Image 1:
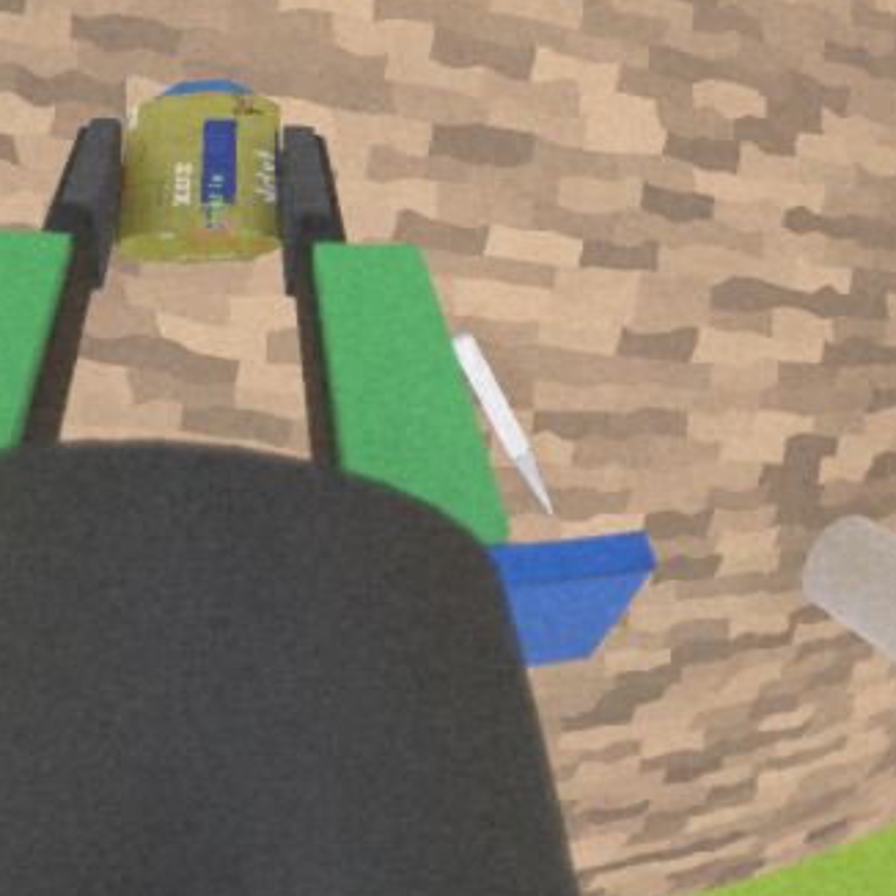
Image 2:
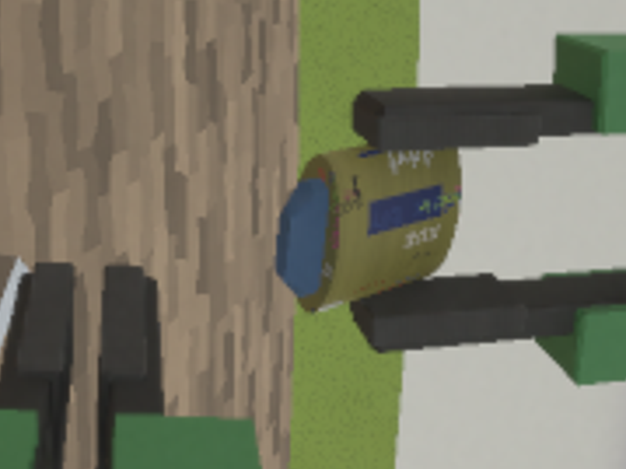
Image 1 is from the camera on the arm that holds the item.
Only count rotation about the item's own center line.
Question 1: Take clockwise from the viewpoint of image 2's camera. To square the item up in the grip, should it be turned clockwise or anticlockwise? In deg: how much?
9 degrees anticlockwise

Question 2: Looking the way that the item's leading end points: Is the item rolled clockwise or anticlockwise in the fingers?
anticlockwise

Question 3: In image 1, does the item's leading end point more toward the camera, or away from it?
away

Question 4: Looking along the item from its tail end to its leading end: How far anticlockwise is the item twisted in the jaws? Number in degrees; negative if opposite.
9
